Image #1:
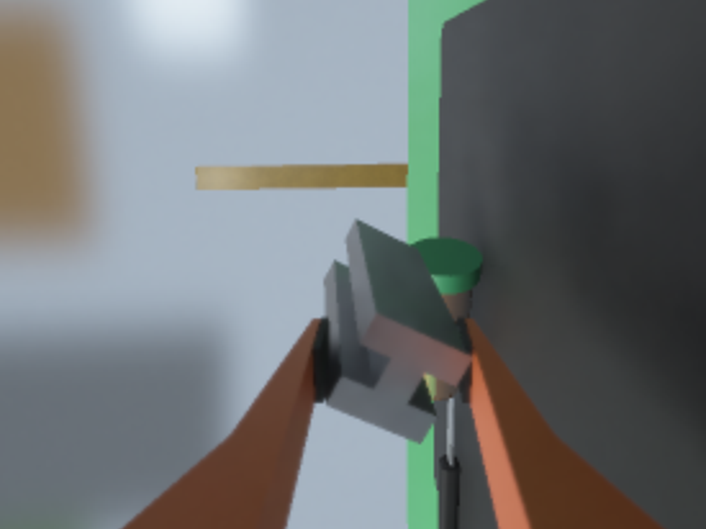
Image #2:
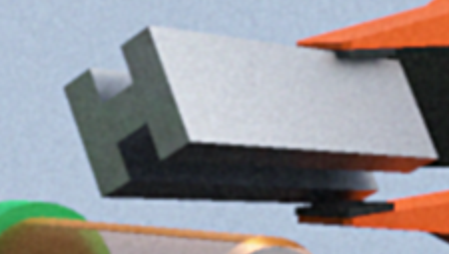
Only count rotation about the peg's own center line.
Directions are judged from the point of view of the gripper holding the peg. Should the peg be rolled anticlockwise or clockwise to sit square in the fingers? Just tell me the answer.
anticlockwise
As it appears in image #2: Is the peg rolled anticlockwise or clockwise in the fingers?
anticlockwise
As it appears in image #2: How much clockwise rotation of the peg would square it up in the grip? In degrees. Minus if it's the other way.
+28
